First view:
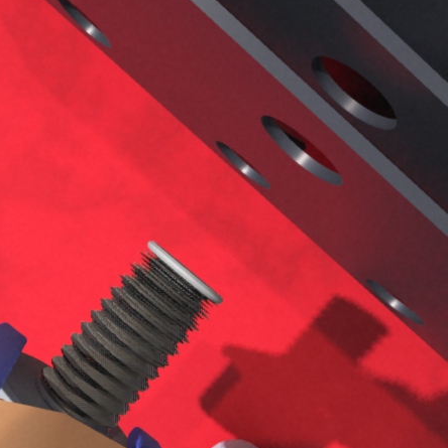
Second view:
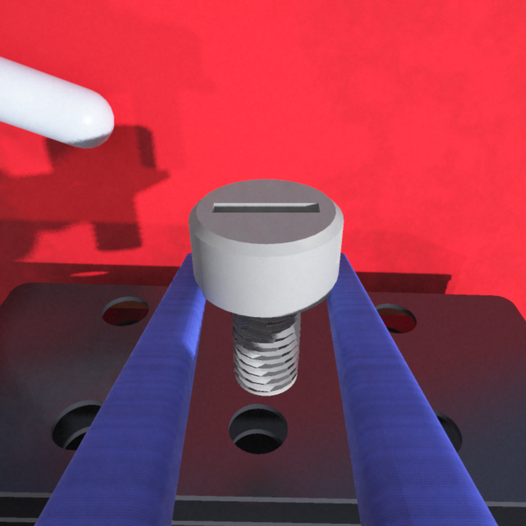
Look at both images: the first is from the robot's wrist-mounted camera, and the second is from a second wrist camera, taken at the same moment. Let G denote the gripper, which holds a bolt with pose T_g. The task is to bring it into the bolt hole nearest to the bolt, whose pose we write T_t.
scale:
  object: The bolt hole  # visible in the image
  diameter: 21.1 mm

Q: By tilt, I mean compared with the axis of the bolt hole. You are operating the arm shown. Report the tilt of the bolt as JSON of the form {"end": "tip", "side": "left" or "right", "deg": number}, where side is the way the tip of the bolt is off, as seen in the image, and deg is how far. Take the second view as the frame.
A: {"end": "tip", "side": "right", "deg": 2}
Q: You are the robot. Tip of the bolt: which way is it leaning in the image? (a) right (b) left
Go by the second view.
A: a
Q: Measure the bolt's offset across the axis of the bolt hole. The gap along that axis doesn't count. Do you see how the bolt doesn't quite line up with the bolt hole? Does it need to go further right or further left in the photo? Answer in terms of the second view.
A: It needs to go further left.
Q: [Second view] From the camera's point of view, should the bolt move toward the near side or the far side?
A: Toward the far side.
